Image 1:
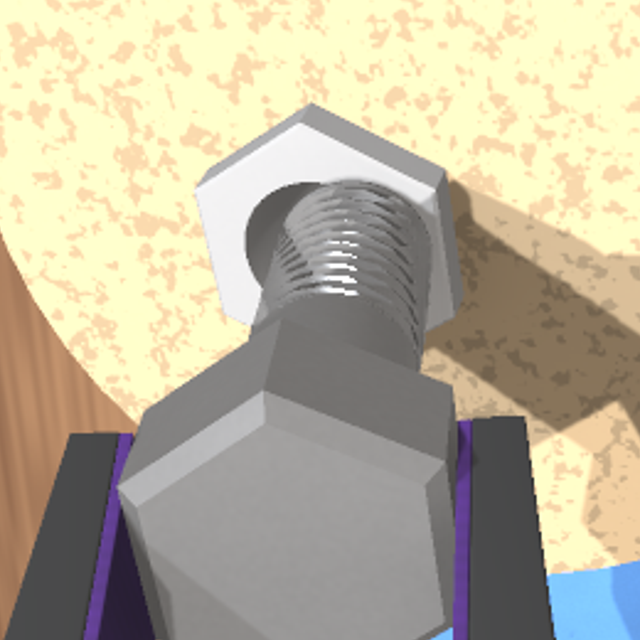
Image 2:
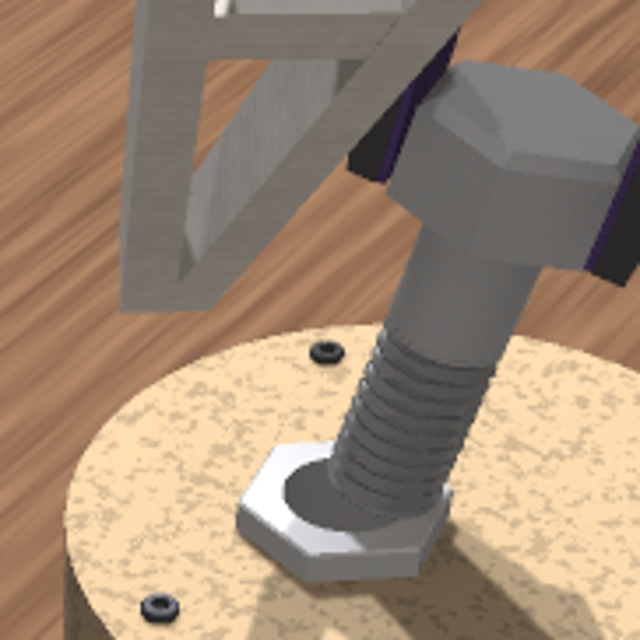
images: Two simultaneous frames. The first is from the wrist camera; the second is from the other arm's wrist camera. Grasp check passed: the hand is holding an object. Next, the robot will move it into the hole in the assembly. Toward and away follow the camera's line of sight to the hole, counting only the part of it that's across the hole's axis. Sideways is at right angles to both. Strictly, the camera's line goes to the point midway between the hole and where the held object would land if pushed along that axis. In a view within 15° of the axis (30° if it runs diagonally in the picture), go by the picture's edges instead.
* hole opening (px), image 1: (323,256)
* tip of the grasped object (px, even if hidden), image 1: (355,250)
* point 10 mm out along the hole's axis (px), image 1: (295,309)
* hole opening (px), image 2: (345,494)
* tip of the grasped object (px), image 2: (381,484)
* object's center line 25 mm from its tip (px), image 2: (446,330)
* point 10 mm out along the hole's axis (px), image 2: (353,433)
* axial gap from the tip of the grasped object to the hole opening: 0.17 cm
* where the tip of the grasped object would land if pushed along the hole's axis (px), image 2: (379,494)
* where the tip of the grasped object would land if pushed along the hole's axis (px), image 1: (360,242)
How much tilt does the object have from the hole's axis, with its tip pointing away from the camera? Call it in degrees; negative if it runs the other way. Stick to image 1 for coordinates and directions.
+10
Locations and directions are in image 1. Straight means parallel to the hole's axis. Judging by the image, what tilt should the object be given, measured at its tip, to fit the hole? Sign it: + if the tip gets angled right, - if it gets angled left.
7°
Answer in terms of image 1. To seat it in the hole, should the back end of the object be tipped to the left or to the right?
left
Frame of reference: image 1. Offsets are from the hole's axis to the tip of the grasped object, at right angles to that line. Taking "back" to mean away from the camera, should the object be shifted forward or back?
back
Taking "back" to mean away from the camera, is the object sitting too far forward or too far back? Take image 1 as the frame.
too far forward
